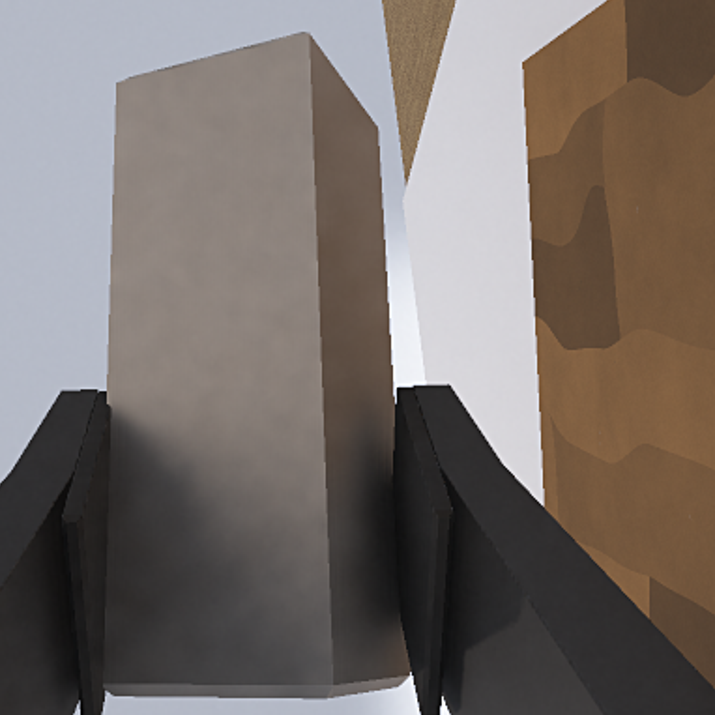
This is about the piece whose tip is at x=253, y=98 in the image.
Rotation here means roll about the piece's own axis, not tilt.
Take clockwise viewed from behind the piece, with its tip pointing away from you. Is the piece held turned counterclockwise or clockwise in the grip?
counterclockwise
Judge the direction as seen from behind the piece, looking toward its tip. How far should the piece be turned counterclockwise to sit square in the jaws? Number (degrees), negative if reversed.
-24.0
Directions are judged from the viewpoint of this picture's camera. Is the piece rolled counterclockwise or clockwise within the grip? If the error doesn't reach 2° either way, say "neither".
counterclockwise
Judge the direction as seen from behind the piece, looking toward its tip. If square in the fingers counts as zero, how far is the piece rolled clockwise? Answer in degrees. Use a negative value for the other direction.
-24.0
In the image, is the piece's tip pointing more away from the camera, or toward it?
away
